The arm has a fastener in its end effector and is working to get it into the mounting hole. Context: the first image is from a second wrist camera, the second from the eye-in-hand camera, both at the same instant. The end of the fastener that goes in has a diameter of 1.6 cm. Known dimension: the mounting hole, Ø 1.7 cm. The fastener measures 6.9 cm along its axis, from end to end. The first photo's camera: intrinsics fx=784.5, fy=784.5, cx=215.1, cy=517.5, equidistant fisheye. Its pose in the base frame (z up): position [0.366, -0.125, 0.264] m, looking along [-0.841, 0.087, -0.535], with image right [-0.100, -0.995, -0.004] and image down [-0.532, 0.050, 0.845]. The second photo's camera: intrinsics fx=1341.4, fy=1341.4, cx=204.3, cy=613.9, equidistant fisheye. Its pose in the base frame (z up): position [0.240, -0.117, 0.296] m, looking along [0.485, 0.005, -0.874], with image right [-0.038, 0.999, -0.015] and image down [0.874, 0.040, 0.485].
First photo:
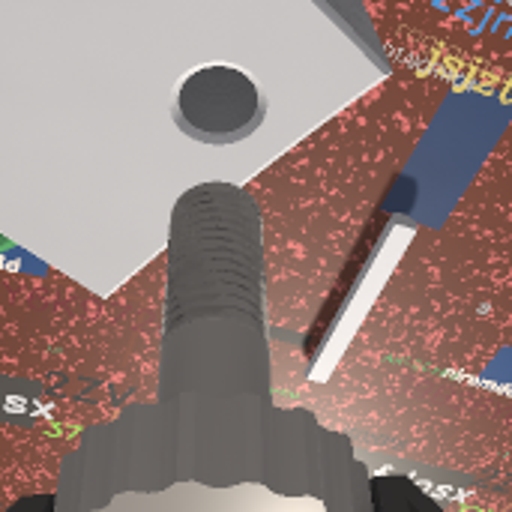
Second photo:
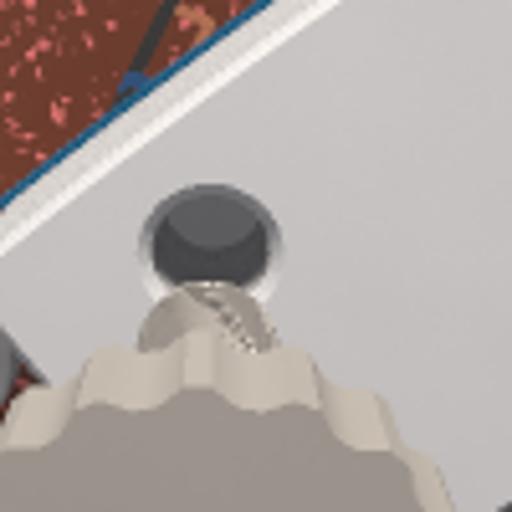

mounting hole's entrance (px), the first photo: (218, 104)
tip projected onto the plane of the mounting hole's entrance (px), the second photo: (212, 255)
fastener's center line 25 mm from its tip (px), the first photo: (215, 314)
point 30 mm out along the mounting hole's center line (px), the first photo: (218, 177)
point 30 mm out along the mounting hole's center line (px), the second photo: (207, 313)
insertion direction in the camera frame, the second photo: [0.02, -0.49, 0.87]
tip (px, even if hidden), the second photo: (208, 345)
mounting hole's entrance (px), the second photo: (210, 255)
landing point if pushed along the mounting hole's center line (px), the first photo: (217, 104)
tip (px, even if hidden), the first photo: (216, 216)
